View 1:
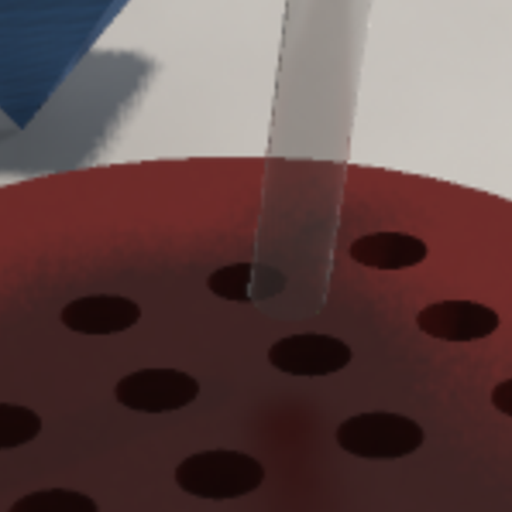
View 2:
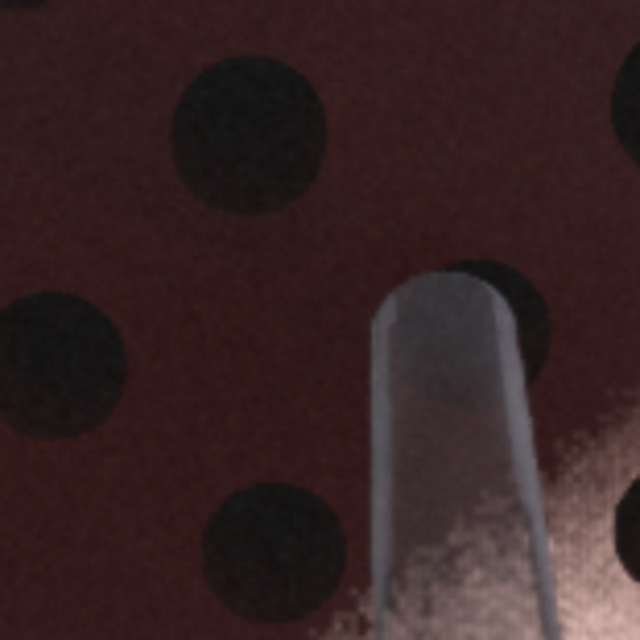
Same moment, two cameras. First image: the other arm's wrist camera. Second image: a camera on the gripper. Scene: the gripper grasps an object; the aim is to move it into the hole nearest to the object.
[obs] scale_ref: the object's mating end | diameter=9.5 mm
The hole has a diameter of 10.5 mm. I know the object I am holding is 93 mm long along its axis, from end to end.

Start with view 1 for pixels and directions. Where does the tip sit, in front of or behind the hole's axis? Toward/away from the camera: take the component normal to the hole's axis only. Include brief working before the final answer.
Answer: View 1: tip at [286, 301], hole at [309, 354]
View 2: tip at [442, 336], hole at [473, 336]
Let g be the gap along the axis, d the offset away from view 1's camera, and s the offset to the right in view 1
s ≈ -2.9 mm
In view 1 it looks 6.5 mm out along the axis: 0.86 g + 0.51 d = 6.5
In view 2 it looks -1.9 mm across the axis (right is positive): 1.0 d + 0.09 s = -1.9
Solving: g = 8.5 mm, d = -1.6 mm
=> In front
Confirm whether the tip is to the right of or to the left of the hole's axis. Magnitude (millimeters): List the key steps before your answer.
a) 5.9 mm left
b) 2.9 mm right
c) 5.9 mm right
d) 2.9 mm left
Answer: Tip at [286, 301], hole at [309, 354]
Gap along the axis ≈ 8.5 mm
Pushed straight in, it lands at [286, 361]
Its miss has a component of 23.0 px to the left
Scale that way ≈ 8.04 px/mm
Offset = 23.0 / 8.04 = 2.9 mm
=> d
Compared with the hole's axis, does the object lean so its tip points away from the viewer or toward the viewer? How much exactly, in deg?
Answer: Away, 5 deg
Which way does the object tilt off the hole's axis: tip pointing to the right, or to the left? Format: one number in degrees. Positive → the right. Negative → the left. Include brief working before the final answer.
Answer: Tip at [286, 301]
30 mm back along its center line: [317, 83]
If it were straight, that would be at [287, 72]
The difference has a component of 30.4 px to the right
At about 8.81 px/mm, that's 30.4 / 8.81 = 3.5 mm
Its tail end leans asin(3.5 / 30) = 7° that way, so its tip points to the left
=> -7
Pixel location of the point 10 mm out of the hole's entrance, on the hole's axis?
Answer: [310, 284]
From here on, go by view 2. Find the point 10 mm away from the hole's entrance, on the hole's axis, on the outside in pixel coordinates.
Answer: [484, 370]
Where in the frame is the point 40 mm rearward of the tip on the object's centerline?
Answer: [464, 610]
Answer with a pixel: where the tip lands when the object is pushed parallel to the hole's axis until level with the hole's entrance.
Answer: [435, 309]
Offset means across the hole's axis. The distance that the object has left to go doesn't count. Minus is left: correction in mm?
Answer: 2.7 mm
